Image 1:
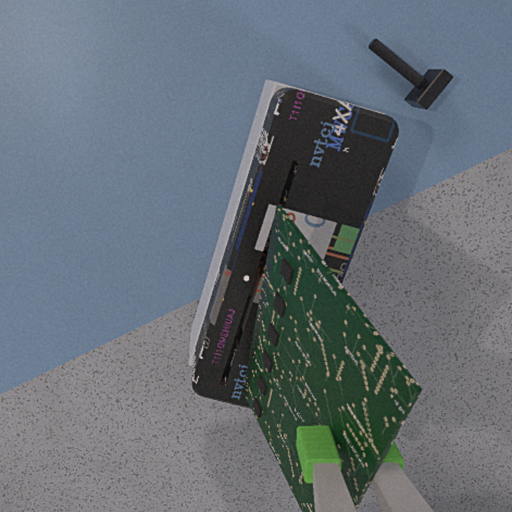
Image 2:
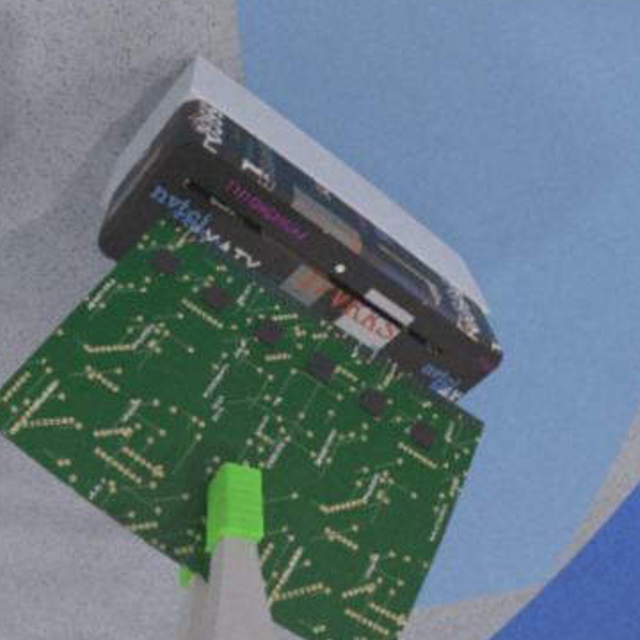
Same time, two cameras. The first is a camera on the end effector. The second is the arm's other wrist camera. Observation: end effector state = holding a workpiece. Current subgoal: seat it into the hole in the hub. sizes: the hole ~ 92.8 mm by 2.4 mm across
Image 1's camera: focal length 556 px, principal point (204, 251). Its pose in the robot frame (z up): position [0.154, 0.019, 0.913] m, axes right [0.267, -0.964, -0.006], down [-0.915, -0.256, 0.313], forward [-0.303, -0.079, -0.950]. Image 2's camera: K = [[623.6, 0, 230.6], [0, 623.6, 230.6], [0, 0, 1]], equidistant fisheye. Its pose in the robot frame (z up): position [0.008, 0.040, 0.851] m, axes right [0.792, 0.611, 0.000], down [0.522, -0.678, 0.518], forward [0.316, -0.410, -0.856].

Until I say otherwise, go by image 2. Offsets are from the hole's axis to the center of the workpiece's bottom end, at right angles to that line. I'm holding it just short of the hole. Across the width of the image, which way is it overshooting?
To the left.

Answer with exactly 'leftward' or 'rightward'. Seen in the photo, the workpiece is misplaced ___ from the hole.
leftward

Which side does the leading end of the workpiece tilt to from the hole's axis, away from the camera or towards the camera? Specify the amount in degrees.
4° towards

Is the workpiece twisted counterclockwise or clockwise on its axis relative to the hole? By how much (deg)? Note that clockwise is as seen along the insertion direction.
17° counterclockwise

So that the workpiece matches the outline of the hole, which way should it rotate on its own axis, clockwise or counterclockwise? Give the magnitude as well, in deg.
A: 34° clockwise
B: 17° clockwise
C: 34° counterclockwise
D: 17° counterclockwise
B

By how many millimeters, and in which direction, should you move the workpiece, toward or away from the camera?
3.1 mm away from the camera

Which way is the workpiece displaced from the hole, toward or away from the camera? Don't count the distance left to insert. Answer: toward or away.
toward

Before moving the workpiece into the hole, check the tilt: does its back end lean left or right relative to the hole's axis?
Left

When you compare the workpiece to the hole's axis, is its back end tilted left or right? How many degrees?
32° left

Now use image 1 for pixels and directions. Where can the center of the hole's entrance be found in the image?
(256, 280)

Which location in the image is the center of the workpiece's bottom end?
(258, 313)

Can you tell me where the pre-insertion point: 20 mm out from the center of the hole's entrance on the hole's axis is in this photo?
(261, 302)

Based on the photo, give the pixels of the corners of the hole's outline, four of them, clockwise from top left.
(291, 164), (297, 166), (226, 382), (220, 381)

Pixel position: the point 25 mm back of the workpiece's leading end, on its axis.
(292, 371)

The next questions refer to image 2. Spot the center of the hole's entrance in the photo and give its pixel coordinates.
(329, 278)

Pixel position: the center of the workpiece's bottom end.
(328, 321)

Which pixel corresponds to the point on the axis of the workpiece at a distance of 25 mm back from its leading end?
(279, 402)

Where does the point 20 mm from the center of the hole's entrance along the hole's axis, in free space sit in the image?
(340, 326)

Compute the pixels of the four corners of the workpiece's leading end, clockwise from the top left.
(175, 216), (478, 417), (474, 420), (174, 220)

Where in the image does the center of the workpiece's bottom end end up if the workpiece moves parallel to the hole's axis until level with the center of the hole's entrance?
(318, 270)

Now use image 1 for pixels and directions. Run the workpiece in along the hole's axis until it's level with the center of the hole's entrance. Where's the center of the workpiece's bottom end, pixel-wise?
(253, 290)
